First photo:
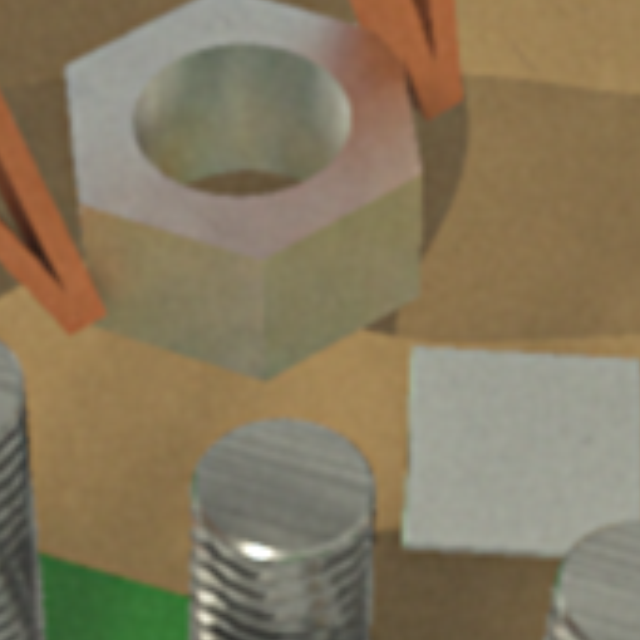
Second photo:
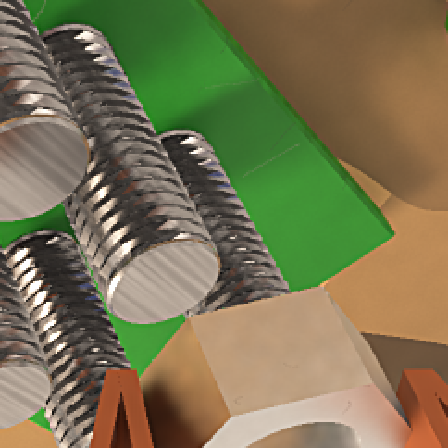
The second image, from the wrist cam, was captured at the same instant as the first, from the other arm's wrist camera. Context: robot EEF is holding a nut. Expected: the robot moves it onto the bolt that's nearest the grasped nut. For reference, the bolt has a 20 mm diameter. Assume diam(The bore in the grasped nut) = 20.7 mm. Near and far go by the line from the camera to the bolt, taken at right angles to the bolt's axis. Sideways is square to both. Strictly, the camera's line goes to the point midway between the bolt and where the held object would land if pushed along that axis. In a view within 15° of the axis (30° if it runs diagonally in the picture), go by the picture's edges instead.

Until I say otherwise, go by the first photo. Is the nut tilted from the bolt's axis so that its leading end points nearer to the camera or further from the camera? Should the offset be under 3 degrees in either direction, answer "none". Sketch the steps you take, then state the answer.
Leading end at [246, 244]
10 mm back along its center line: [243, 171]
If it were straight, that would be at [246, 170]
The difference has a component of 1.1 px nearer to the camera
At about 7.28 px/mm, that's 1.1 / 7.28 = 0.2 mm
Its tail end leans asin(0.2 / 10) = 1° that way, so its leading end points further from the camera
=> none
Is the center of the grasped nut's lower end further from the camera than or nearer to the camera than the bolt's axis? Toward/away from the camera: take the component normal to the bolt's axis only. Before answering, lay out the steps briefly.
The first photo: leading end at [246, 244], bolt at [283, 484]
The second photo: leading end at [243, 371], bolt at [165, 286]
Let g be the gap along the axis, d the offset away from the first photo's camera, and s the offset to the right in the first photo
s ≈ -4.3 mm
In the first photo it looks 23.5 mm out along the axis: 0.65 g + 0.76 d + 0.01 s = 23.5
In the second photo it looks 15.9 mm out along the axis: 0.81 g - 0.34 d + 0.48 s = 15.9
Solving: g = 25.9 mm, d = 8.8 mm
=> further
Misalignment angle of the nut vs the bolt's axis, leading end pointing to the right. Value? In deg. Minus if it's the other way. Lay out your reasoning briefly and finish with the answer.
Leading end at [246, 244]
10 mm back along its center line: [243, 171]
If it were straight, that would be at [246, 170]
The difference has a component of 3.5 px to the left
At about 10.38 px/mm, that's 3.5 / 10.38 = 0.3 mm
Its tail end leans asin(0.3 / 10) = 2° that way, so its leading end points to the right
=> 2
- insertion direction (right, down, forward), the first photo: [-0.03, 0.60, 0.80]
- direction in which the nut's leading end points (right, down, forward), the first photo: [0.00, 0.59, 0.81]
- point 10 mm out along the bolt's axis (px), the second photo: [187, 332]
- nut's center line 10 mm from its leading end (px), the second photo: [268, 427]
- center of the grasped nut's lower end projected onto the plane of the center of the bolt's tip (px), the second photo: [179, 242]
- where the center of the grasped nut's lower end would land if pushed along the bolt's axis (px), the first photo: [244, 419]
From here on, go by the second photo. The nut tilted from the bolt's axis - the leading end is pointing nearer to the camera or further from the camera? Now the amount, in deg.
1 degree further
